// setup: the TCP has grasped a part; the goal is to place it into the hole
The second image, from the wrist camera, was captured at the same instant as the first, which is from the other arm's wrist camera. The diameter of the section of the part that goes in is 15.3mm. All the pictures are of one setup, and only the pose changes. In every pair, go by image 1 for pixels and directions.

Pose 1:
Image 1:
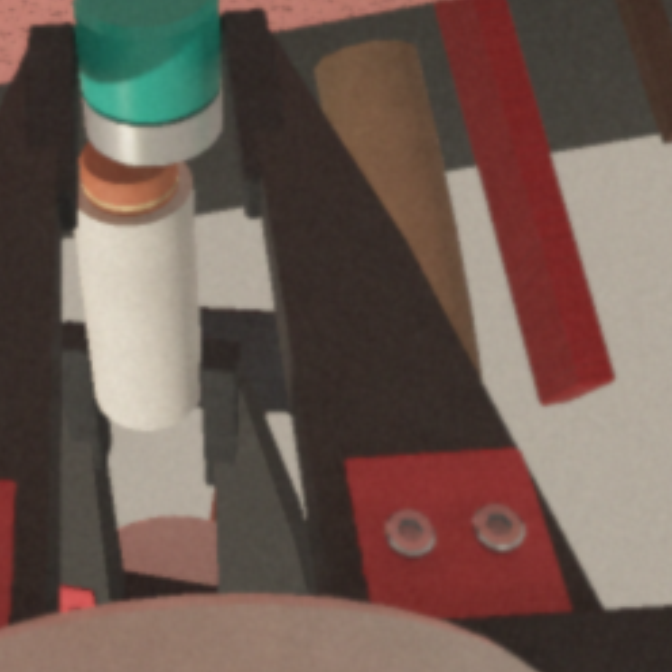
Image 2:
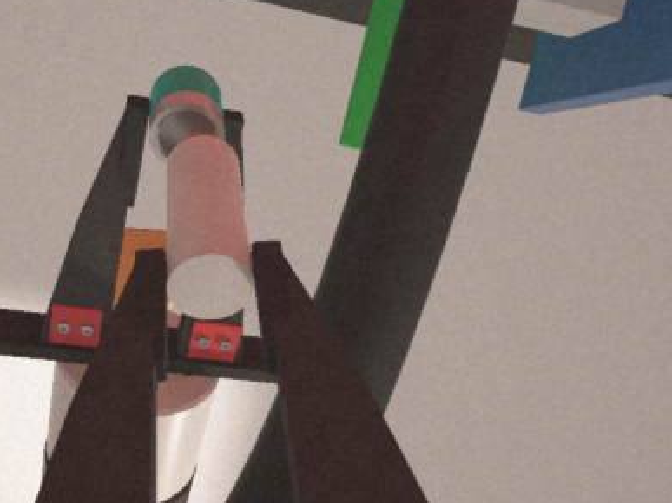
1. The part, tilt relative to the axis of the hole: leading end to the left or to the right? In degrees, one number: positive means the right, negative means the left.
0
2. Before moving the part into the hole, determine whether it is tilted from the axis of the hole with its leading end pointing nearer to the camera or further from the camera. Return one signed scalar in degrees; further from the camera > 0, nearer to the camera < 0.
0
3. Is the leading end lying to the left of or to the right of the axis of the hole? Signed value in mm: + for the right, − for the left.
-4.5
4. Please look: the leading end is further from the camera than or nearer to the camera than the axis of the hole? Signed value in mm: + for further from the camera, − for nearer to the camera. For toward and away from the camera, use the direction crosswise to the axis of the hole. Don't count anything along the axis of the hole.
-2.0
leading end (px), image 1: (128, 153)
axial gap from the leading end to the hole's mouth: 4.5 mm

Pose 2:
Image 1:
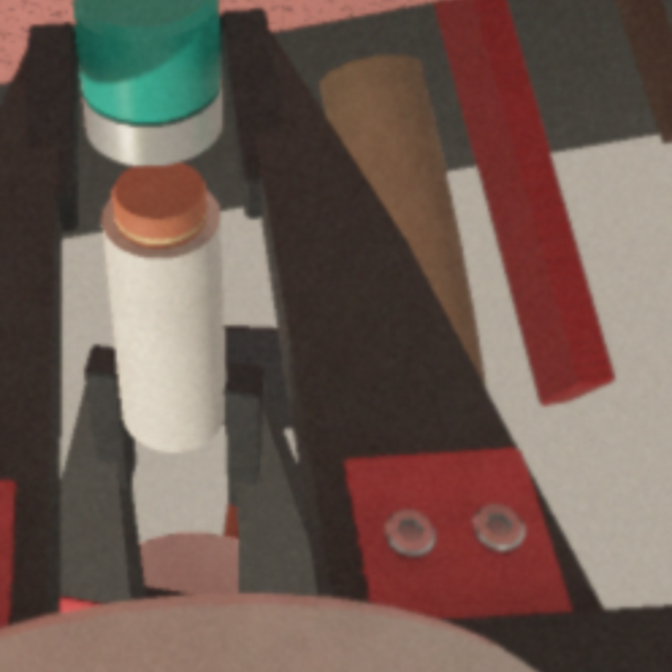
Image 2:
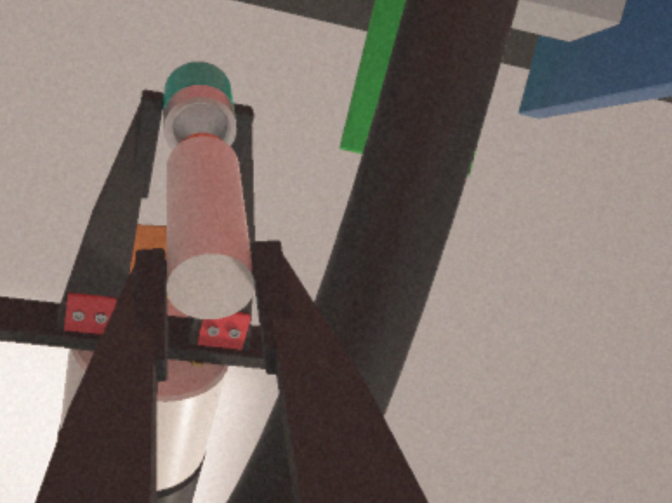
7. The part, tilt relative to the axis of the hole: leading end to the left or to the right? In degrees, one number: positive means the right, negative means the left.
0
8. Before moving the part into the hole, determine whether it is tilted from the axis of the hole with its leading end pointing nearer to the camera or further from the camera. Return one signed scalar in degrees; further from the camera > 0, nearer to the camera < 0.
0
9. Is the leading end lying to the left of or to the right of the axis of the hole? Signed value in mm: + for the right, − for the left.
0.0
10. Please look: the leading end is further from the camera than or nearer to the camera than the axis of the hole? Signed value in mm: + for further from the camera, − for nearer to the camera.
0.0
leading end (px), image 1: (158, 188)
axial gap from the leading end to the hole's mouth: 14.0 mm
